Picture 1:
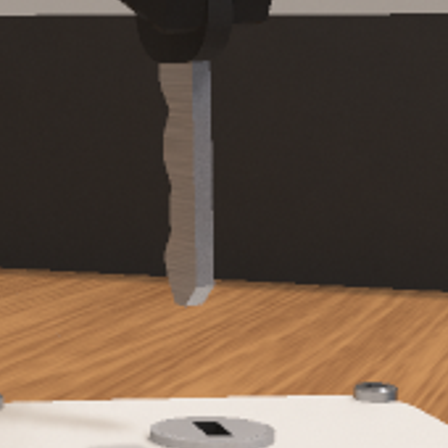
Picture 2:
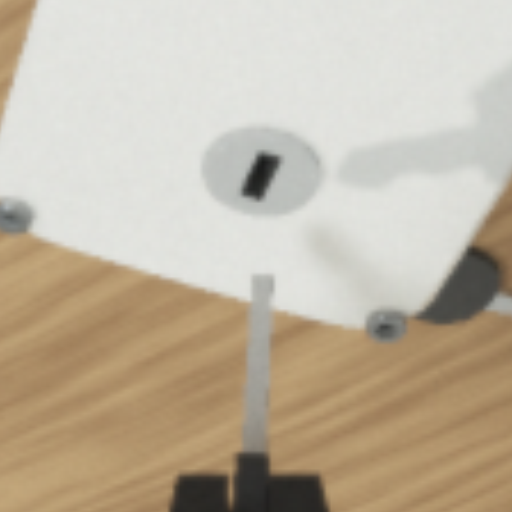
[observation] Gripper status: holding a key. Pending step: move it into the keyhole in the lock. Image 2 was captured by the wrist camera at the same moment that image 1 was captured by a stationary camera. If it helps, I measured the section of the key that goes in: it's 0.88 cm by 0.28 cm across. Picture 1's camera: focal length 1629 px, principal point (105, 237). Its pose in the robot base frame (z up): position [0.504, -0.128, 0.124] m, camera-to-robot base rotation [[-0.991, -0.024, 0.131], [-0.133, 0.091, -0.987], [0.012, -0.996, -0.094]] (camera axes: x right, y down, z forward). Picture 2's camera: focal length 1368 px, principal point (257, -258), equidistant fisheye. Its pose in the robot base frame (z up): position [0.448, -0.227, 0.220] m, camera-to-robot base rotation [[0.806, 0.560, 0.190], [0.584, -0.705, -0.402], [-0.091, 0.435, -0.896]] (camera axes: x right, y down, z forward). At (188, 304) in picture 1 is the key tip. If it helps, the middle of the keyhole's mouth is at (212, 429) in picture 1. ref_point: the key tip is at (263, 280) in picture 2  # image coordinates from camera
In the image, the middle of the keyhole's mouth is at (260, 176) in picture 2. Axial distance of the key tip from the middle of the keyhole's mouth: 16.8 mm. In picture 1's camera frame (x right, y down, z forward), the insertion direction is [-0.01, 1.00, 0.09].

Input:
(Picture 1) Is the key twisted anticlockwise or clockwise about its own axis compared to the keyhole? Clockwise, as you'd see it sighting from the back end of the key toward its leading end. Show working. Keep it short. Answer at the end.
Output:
Across its leading end, its midline runs from (180, 305) to (197, 303)
Matched to the keyhole, that would run from (178, 304) to (198, 303)
So it's rolled about 18° anticlockwise
Final answer: Anticlockwise
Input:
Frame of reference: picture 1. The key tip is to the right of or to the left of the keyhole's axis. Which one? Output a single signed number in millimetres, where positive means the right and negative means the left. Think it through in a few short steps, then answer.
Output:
Leading end at (188, 304), keyhole at (212, 429)
Gap along the axis ≈ 16.8 mm
Pushed straight in, it lands at (186, 425)
Its miss has a component of 25.6 px to the left
Scale that way ≈ 7.32 px/mm
Offset = 25.6 / 7.32 = 3.5 mm
Final answer: -3.5
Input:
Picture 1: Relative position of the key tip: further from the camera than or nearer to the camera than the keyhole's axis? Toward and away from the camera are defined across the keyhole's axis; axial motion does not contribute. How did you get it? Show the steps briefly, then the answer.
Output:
Picture 1: leading end at (188, 304), keyhole at (212, 429)
Picture 2: leading end at (263, 280), keyhole at (260, 176)
Let g be the gap along the axis, d the offset away from picture 1's camera, and s the offset to the right in picture 1
s ≈ -3.5 mm
In picture 1 it looks 16.9 mm out along the axis: 0.98 g + 0.21 d = 16.9
In picture 2 it looks 14.2 mm out along the axis: 0.7 g + 0.64 d - 0.32 s = 14.2
Solving: g = 16.8 mm, d = 2.1 mm
Final answer: Further
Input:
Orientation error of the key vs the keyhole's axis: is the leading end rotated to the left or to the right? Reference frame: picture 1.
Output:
Right
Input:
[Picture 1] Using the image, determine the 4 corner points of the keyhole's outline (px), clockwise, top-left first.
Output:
(191, 422), (216, 421), (233, 436), (208, 436)
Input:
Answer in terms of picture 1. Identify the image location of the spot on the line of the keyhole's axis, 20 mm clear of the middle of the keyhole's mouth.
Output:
(215, 283)
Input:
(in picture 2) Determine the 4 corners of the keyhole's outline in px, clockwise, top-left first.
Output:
(259, 150), (283, 157), (261, 201), (238, 194)
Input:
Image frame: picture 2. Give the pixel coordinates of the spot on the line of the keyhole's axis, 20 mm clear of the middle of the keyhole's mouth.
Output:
(246, 278)
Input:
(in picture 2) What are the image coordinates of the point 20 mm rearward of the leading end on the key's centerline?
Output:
(257, 394)
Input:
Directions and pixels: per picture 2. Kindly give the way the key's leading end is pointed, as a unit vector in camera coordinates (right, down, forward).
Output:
[0.04, -0.42, 0.91]
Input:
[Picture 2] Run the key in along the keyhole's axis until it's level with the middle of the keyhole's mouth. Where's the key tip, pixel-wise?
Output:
(273, 194)
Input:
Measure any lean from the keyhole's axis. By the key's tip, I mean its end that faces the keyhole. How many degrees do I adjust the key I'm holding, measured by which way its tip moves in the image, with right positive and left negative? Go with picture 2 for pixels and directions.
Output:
3°
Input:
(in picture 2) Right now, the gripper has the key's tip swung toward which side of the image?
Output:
Left
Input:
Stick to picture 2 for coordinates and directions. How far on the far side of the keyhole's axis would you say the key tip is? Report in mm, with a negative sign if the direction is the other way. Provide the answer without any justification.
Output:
3.4
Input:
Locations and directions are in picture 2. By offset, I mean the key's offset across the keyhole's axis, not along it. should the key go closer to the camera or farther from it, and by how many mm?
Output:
closer to the camera, 3.4 mm
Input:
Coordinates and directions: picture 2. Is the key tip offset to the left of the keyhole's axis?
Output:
No
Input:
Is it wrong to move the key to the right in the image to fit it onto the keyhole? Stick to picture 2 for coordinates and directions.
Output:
Yes
